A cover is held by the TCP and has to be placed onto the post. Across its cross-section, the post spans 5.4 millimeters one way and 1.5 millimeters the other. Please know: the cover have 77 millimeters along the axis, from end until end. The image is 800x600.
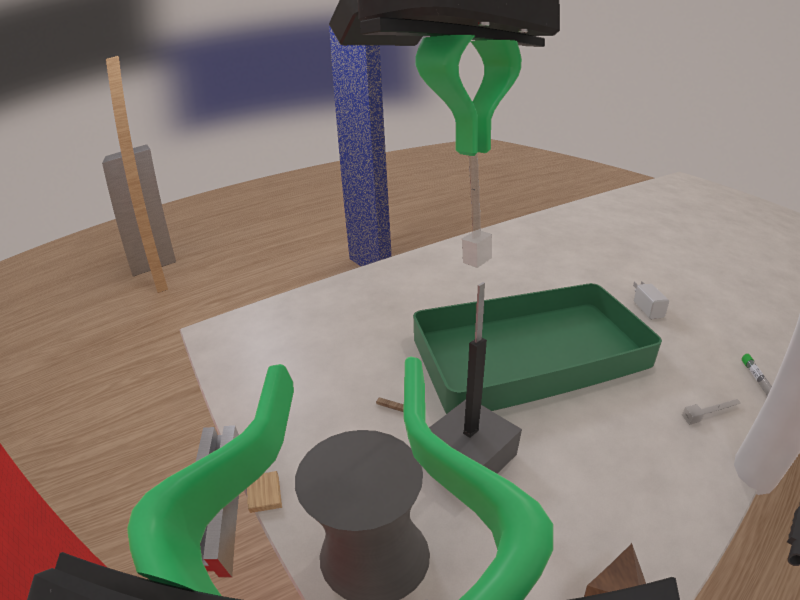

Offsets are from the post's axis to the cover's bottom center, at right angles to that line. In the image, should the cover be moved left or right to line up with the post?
Right

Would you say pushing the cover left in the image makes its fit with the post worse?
Yes

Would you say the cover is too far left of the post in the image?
Yes

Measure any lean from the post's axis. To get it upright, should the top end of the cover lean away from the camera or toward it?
away

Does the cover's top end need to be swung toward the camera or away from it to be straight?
The top end needs to be swung away from the camera.

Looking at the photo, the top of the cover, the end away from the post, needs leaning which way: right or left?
right

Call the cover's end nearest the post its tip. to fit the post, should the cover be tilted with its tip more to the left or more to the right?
left

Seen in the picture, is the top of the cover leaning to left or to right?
left
